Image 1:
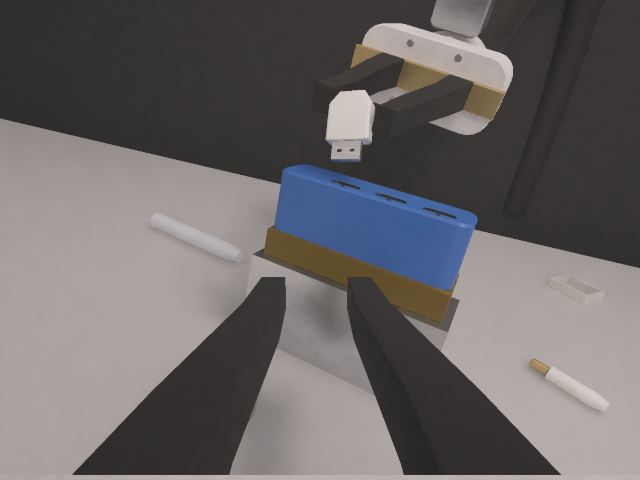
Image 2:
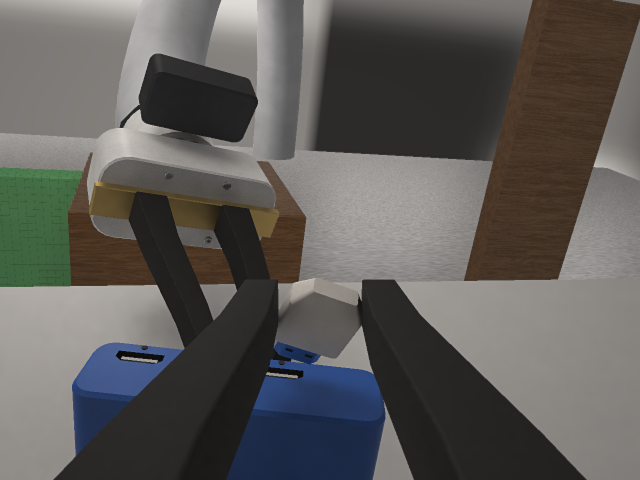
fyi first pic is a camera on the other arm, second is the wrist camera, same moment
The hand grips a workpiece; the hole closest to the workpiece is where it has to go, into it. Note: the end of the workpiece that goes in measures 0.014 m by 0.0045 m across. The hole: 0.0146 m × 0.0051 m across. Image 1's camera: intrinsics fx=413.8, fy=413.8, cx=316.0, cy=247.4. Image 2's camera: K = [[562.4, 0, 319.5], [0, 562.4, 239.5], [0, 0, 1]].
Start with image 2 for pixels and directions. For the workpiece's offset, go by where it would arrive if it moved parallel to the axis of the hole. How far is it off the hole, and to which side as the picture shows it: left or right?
3.9 mm to the right

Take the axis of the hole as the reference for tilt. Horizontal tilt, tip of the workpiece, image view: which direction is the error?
Left

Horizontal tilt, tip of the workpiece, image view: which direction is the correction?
Right

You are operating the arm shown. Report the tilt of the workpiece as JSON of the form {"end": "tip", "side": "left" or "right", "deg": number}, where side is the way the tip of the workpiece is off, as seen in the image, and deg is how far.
{"end": "tip", "side": "left", "deg": 15}

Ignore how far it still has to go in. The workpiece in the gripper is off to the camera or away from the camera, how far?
To the camera, 3.3 mm.

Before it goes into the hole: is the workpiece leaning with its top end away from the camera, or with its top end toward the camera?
toward
